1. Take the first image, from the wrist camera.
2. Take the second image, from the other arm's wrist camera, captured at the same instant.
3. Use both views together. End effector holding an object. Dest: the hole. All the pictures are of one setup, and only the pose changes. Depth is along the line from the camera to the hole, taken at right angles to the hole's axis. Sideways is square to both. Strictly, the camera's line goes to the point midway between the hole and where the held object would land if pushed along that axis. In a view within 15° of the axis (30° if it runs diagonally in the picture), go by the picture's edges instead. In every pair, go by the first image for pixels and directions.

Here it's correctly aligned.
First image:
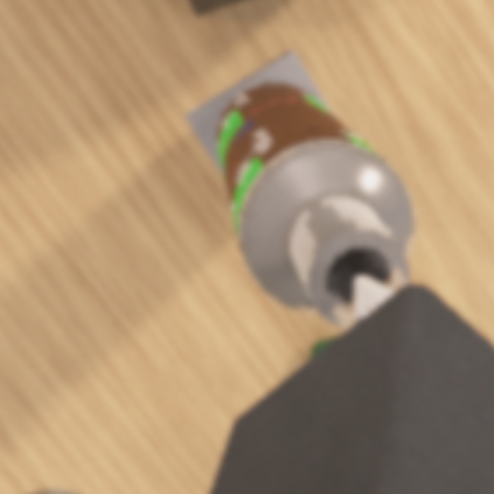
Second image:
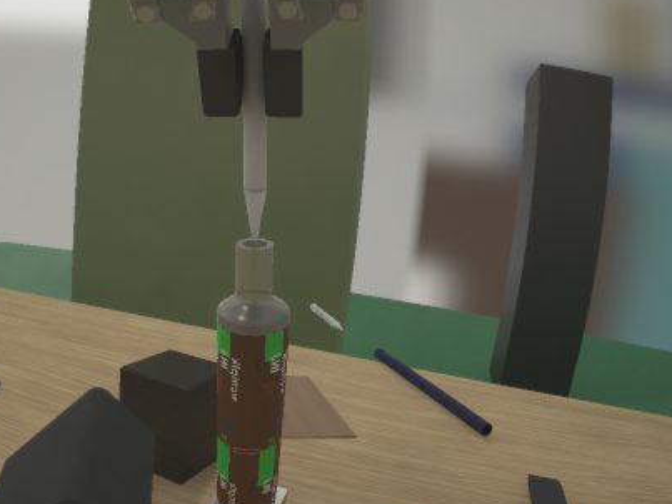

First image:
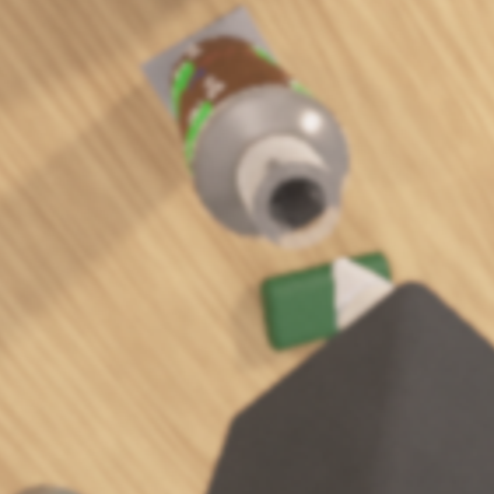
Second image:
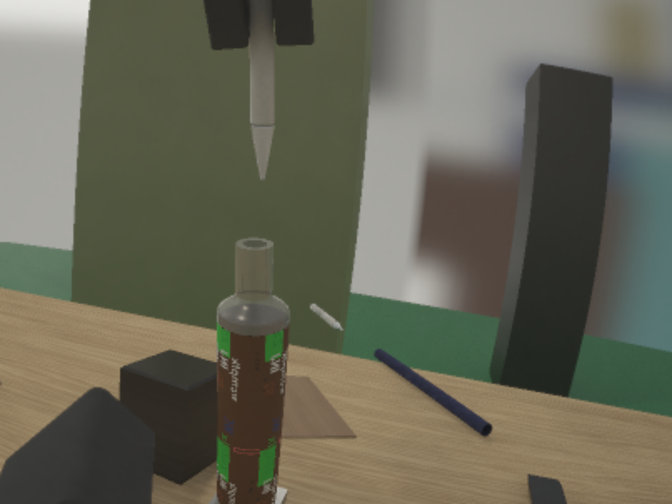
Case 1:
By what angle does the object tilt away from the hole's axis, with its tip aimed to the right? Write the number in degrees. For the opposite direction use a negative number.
0
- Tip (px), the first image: [340, 264]
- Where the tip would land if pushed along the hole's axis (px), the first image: [309, 215]

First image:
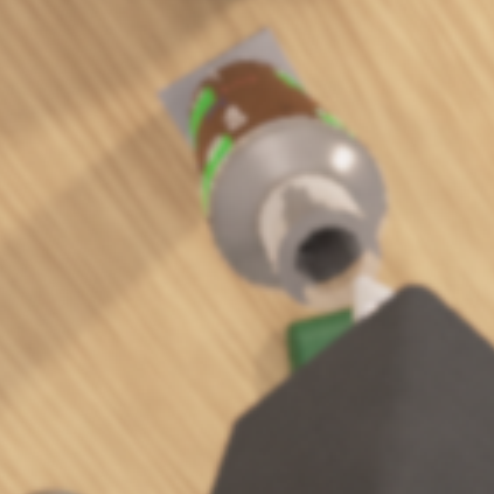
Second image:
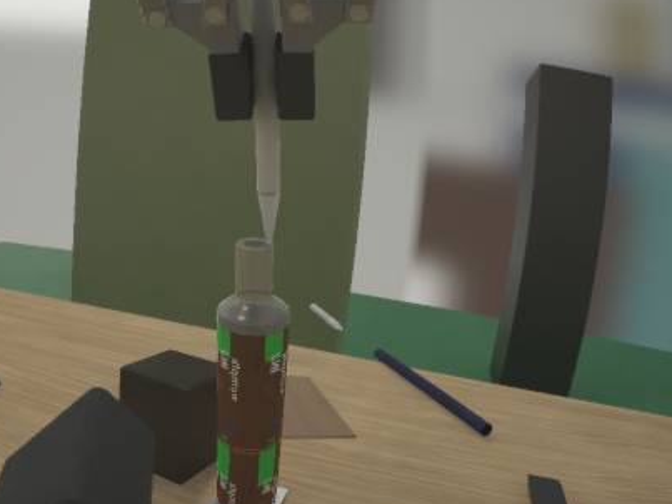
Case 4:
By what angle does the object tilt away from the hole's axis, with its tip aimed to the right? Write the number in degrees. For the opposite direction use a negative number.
0
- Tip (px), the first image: [361, 282]
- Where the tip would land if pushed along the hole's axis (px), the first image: [360, 281]

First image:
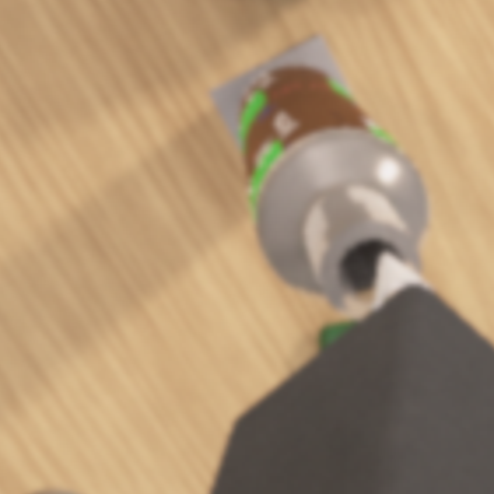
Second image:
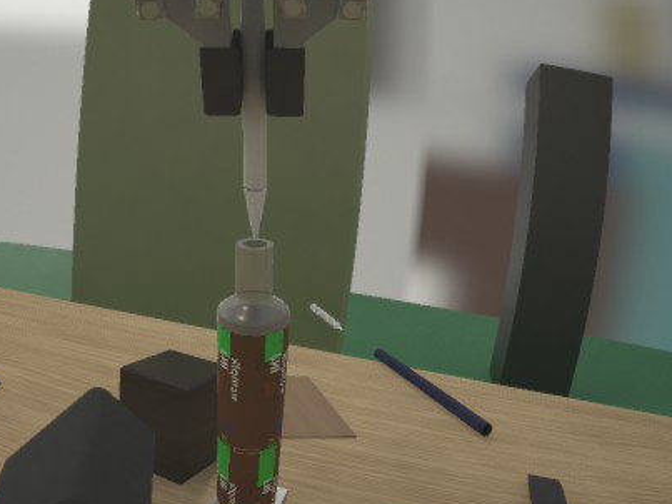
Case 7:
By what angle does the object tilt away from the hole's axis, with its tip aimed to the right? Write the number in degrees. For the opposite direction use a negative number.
3
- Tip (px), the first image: [386, 260]
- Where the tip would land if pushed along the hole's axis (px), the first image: [384, 257]

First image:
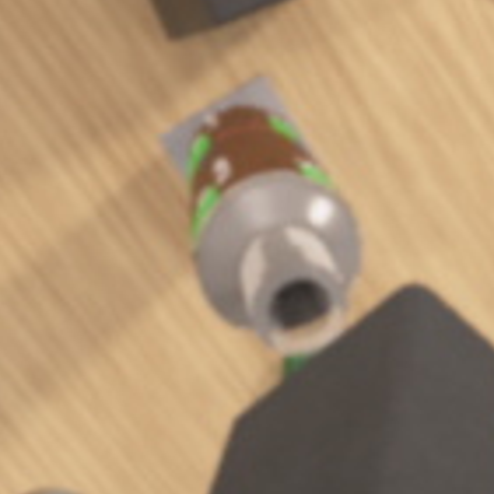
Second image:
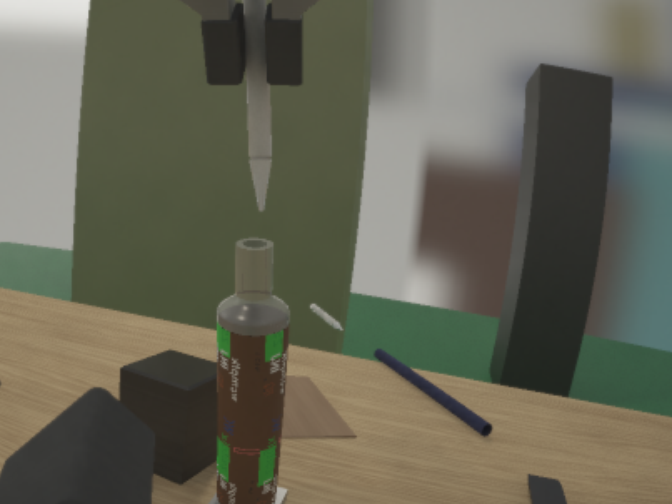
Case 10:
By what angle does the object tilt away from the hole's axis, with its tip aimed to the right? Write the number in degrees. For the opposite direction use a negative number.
-7
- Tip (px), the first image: [330, 340]
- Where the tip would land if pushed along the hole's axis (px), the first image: [318, 310]

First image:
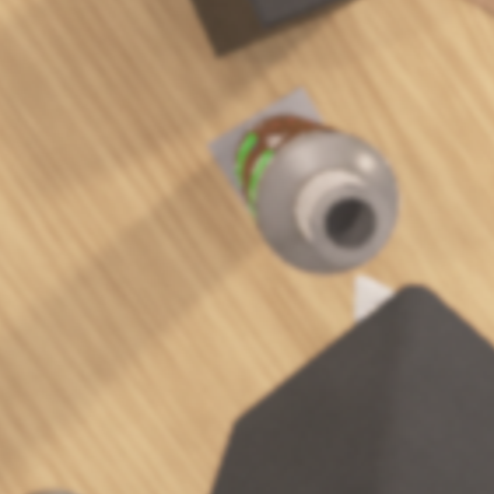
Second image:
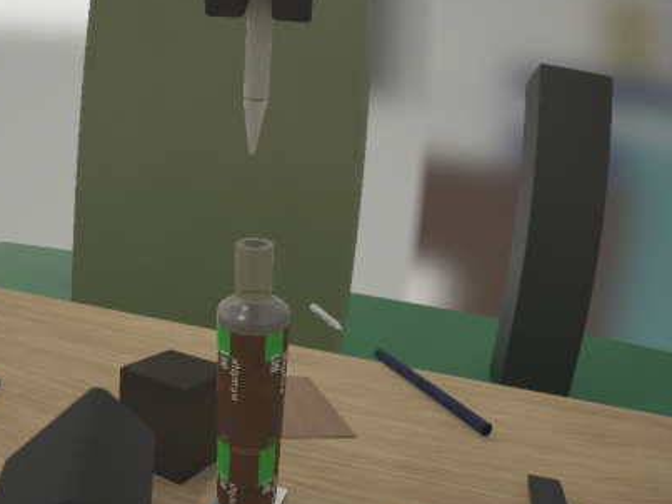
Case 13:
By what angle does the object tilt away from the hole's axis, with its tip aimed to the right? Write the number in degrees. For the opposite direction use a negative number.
-1
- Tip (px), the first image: [361, 282]
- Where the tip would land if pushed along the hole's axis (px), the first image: [328, 241]
